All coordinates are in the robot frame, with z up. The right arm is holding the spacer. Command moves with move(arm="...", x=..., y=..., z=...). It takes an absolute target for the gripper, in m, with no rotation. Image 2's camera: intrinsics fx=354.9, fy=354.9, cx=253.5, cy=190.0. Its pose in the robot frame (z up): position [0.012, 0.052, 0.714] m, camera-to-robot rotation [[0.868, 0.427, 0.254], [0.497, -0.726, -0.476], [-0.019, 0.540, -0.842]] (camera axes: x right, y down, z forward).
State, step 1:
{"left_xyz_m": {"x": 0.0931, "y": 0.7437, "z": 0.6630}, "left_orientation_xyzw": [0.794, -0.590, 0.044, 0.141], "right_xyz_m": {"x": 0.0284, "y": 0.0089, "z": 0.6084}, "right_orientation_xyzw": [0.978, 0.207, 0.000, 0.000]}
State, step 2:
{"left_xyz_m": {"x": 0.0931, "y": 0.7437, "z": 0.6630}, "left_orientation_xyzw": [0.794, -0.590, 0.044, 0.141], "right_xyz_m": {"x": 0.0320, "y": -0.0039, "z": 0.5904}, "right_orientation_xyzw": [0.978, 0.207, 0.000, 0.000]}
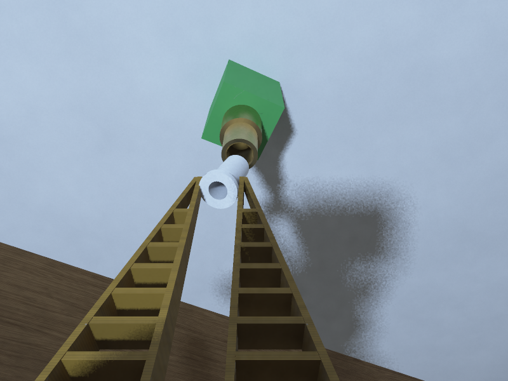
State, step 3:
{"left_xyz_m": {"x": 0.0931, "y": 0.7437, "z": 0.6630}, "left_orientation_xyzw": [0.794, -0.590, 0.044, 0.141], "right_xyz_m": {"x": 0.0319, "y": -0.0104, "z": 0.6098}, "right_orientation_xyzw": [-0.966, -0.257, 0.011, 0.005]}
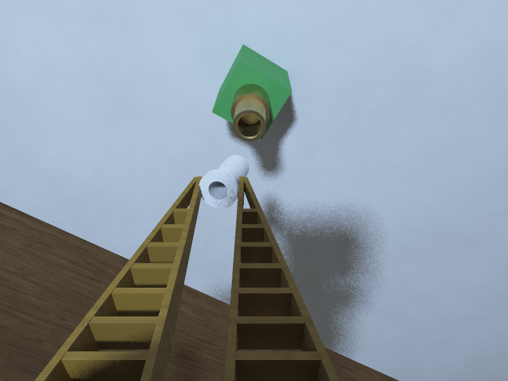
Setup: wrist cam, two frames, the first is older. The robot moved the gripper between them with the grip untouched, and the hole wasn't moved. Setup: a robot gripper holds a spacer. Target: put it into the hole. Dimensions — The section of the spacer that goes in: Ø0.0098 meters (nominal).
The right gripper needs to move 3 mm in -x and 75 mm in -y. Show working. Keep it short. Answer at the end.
Now at {"x": 0.0319, "y": -0.0104, "z": 0.6098}
Move by {"x": -0.0030, "y": -0.0750, "z": 0.0000}
x: 0.0319 - 0.0030 = 0.0289
y: -0.0104 - 0.0750 = -0.0854
z: 0.6098 + 0.0000 = 0.6098
Answer: move(arm="right", x=0.0289, y=-0.0854, z=0.6098)
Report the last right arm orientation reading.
[-0.966, -0.257, 0.011, 0.005]
